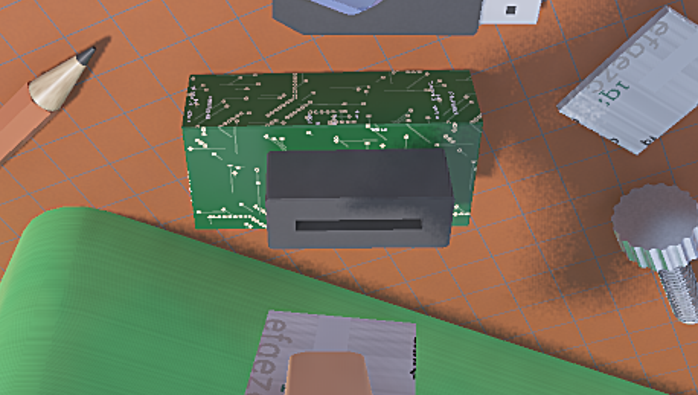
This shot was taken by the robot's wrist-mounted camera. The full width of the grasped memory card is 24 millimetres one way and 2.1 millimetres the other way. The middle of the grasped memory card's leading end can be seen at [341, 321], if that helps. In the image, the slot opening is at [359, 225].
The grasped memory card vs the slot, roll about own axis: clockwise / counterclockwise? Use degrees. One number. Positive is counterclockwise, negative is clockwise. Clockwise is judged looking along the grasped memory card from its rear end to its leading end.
0.0

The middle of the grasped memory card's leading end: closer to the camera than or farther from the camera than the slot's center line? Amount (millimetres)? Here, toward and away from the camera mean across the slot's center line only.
9.6 mm closer

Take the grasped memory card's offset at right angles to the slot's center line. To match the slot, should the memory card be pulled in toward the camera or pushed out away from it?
Pushed out

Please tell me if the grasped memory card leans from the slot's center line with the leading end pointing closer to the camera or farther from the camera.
Farther

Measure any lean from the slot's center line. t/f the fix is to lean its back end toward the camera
false

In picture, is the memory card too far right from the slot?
No

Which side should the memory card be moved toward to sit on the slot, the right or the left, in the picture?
right

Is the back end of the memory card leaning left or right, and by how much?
Left, 6.4°

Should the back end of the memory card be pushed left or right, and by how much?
Right, 6.4°
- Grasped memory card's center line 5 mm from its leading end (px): [338, 340]
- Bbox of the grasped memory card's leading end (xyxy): [269, 309, 416, 333]
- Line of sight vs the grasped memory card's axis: 34.3°
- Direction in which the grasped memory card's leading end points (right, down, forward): [0.16, -0.28, 0.94]
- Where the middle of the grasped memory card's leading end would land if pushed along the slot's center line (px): [334, 192]
